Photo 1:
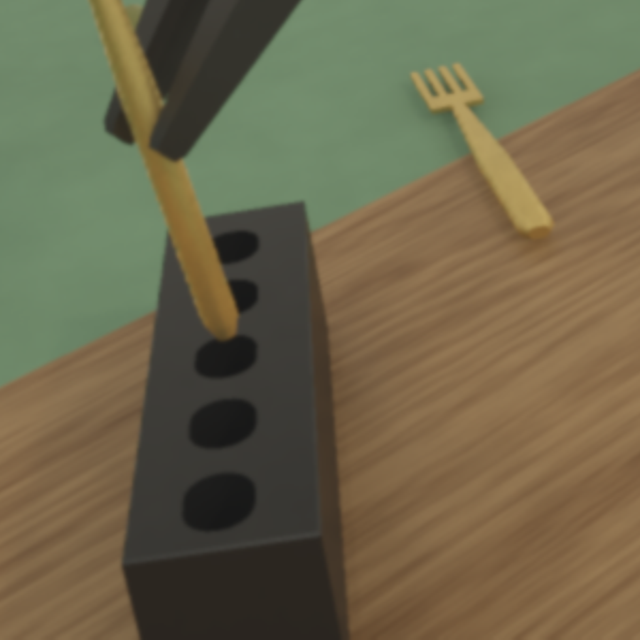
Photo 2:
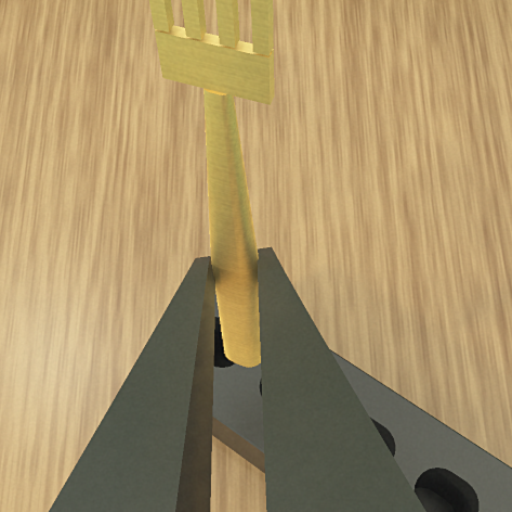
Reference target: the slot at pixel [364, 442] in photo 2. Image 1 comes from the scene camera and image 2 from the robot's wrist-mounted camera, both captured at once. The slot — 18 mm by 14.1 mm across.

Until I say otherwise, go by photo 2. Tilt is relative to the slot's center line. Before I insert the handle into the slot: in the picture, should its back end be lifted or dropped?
Dropped
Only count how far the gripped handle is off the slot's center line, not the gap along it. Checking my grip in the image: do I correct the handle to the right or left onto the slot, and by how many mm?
Right, 32.6 mm
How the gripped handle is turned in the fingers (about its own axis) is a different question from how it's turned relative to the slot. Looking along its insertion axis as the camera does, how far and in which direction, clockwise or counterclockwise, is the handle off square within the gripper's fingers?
It's 26° clockwise off square in the fingers.
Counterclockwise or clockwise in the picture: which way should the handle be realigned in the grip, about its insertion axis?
counterclockwise
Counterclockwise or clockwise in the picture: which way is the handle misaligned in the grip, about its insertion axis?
clockwise
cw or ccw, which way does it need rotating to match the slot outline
cw
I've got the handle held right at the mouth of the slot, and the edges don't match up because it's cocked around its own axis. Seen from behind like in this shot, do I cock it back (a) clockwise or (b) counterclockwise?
a
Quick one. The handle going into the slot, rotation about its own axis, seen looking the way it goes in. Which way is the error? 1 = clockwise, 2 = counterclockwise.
2
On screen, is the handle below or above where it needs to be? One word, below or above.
above
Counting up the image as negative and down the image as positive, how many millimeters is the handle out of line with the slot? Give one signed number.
-16.9 mm
